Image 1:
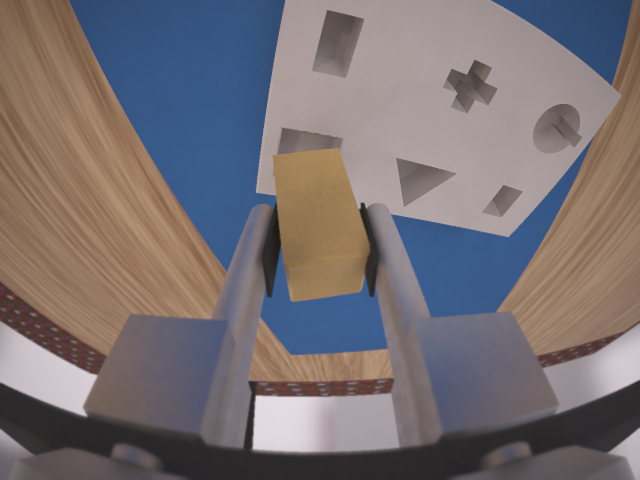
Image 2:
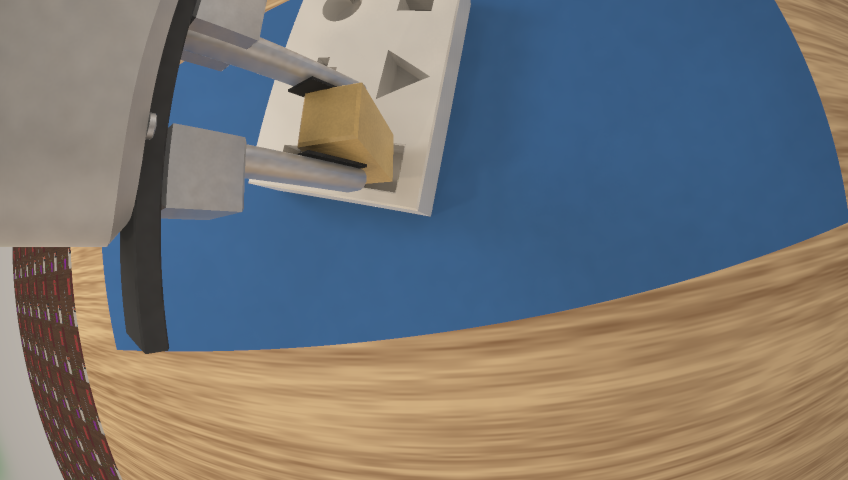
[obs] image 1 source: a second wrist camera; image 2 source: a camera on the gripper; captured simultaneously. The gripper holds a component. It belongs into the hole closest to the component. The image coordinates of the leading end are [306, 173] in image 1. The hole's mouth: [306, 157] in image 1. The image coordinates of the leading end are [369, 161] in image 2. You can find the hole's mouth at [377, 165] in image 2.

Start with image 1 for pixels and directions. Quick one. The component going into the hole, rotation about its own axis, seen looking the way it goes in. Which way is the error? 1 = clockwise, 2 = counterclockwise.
2
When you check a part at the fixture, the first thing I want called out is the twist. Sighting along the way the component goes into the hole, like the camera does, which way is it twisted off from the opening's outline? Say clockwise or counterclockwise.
counterclockwise
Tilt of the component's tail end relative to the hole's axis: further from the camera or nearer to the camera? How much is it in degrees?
1° further
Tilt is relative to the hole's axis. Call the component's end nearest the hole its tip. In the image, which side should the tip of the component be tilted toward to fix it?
Right
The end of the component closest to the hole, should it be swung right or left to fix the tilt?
It should be swung right.
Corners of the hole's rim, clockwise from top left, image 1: [282, 128], [343, 139], [328, 183], [274, 175]
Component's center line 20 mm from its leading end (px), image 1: [315, 219]
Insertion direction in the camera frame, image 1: [0.00, -0.79, 0.61]
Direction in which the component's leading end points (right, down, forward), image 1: [-0.15, -0.80, 0.58]
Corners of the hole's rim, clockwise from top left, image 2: [360, 140], [404, 145], [394, 192], [350, 185]
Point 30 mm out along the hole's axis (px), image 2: [348, 147]
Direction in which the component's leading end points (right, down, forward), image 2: [0.19, 0.18, 0.97]
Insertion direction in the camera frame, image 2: [0.22, 0.02, 0.98]
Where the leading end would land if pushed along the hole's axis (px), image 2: [377, 165]
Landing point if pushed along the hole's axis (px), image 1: [306, 157]
